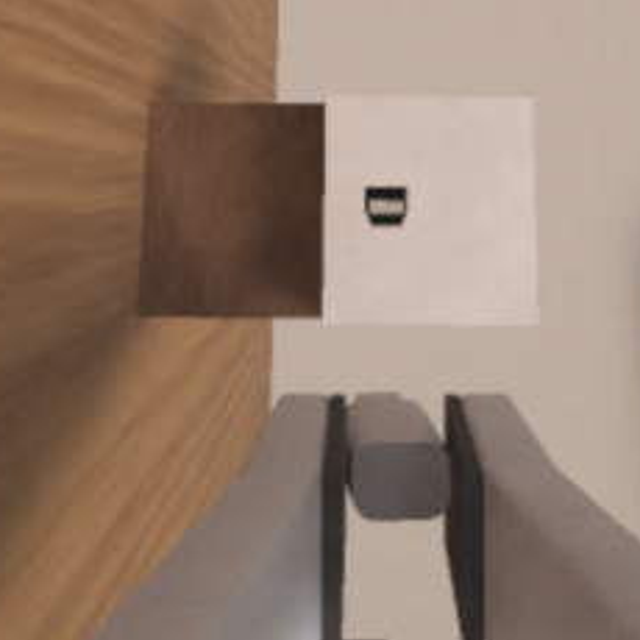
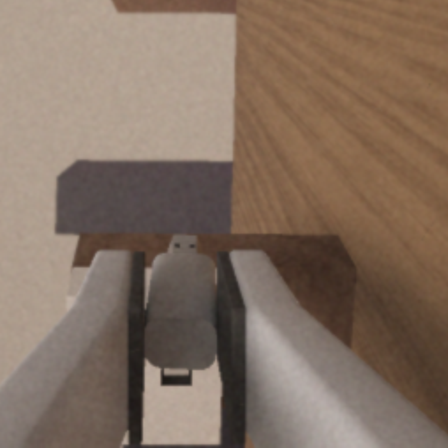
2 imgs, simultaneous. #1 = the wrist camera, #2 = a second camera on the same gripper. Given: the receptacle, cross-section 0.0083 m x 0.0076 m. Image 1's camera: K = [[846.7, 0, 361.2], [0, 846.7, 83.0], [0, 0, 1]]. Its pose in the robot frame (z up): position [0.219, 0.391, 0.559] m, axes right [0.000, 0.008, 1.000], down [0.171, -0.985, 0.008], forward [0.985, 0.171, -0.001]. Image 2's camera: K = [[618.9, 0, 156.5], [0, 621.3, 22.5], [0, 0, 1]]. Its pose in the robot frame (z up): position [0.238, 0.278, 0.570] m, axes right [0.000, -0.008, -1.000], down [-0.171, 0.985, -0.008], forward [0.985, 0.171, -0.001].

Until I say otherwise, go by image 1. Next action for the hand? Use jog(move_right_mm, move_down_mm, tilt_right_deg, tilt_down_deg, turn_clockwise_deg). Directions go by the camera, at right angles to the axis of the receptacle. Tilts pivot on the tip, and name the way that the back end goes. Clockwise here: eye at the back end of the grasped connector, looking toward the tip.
jog(1.9, -37.0, -4, -2, 0)
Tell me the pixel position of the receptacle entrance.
[386, 206]
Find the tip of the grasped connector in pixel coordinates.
[377, 413]
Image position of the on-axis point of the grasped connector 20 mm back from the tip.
[388, 446]
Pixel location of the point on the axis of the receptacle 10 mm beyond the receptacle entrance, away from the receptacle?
[388, 205]
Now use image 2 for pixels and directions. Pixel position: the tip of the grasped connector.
[185, 248]
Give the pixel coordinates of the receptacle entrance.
[176, 373]
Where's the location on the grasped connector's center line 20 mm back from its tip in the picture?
[182, 294]
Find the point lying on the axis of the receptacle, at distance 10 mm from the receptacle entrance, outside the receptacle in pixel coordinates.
[177, 402]
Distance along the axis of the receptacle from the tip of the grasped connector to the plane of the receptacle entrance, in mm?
3 mm
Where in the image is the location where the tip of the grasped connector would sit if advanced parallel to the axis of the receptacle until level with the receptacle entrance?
[184, 241]
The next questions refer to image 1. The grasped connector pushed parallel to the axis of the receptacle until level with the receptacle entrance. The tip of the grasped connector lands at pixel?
[377, 409]
